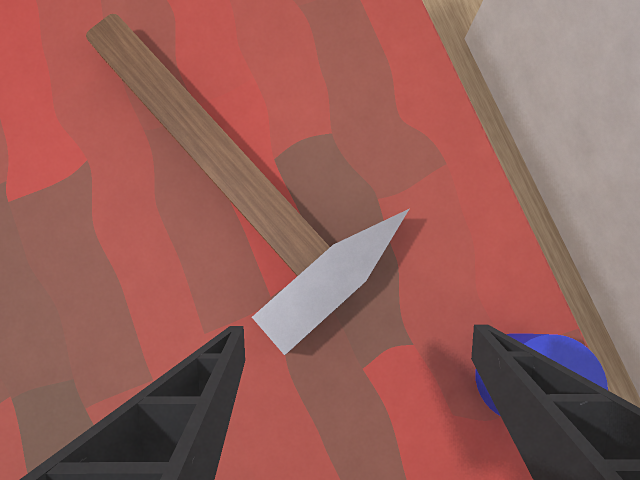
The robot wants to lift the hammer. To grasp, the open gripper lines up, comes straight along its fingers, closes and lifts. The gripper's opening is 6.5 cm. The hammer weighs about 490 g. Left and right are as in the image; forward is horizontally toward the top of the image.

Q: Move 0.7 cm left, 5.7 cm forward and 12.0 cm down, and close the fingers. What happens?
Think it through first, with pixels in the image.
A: Open fingertips: (268, 229) and (387, 228)
Their height above the table: 2.5 cm
Way in: a finger hits the hammer at (391, 239).
Answer: A finger hits the hammer on the way in.

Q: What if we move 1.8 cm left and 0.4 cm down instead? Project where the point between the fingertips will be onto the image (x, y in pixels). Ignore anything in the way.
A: (294, 342)
